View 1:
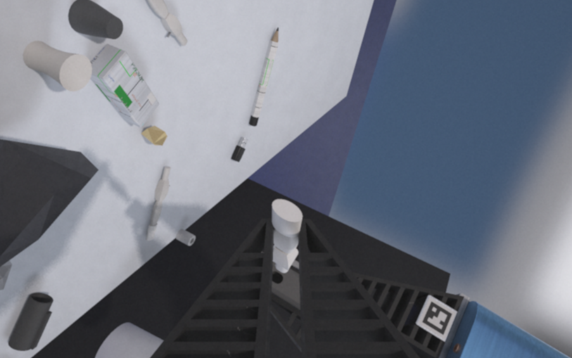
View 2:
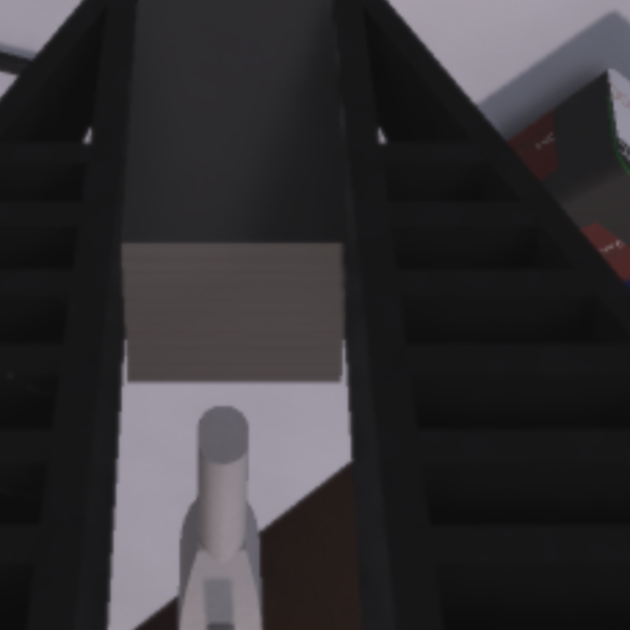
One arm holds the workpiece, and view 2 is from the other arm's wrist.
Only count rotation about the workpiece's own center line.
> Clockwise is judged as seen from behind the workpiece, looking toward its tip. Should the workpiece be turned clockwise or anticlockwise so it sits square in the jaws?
anticlockwise
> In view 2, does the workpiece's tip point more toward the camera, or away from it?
toward
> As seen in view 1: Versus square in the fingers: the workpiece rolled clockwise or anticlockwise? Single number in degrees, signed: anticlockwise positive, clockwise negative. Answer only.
-32
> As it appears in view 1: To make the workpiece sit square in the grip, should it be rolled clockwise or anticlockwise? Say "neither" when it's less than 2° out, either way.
anticlockwise
